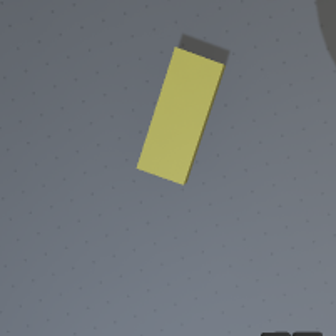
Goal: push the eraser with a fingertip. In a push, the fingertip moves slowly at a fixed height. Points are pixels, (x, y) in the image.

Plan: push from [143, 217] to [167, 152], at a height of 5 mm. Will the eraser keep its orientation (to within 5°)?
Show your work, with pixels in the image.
In the image, it goes mostly up.
The center of mass is at [181, 116].
The push's line passes through the center of mass.
Pushing up, through the center of mass, slides it with almost no turn.
Answer: Yes.
